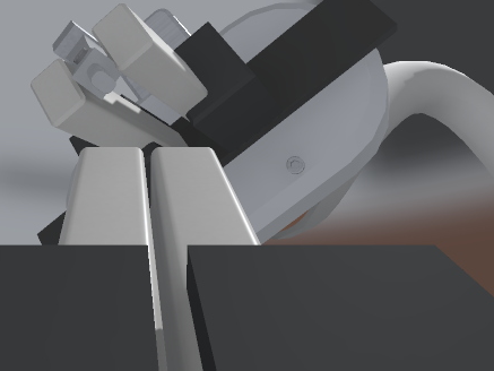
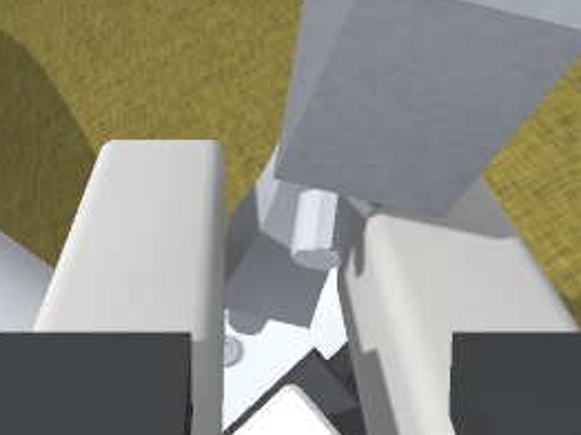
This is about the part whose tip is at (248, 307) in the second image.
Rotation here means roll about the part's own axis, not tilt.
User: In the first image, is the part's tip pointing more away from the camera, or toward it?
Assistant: toward
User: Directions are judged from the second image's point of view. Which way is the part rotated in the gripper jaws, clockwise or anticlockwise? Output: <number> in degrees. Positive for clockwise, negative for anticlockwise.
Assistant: +10.4
